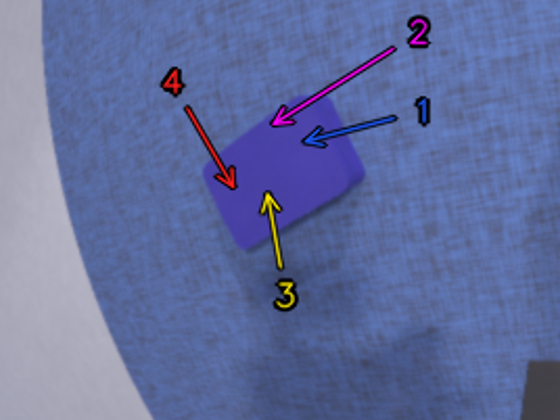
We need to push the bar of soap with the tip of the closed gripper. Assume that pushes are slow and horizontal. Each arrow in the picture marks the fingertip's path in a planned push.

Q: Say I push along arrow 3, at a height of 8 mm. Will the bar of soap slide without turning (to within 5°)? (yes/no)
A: no

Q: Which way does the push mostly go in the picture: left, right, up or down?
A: up

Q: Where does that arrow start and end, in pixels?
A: From (280, 267) to (267, 194)
